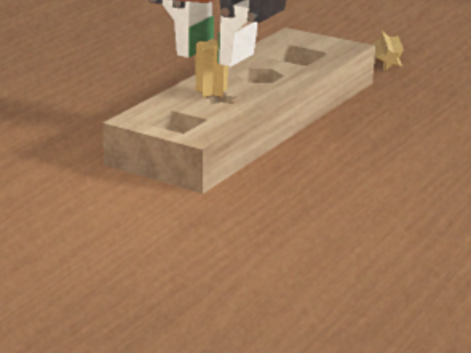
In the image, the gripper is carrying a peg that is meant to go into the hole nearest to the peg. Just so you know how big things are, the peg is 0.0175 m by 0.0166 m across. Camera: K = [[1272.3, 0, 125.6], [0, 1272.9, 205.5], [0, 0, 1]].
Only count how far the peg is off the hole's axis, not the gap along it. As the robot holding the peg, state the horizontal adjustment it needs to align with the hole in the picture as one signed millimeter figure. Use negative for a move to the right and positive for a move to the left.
-4.8 mm
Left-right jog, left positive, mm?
-4.8 mm
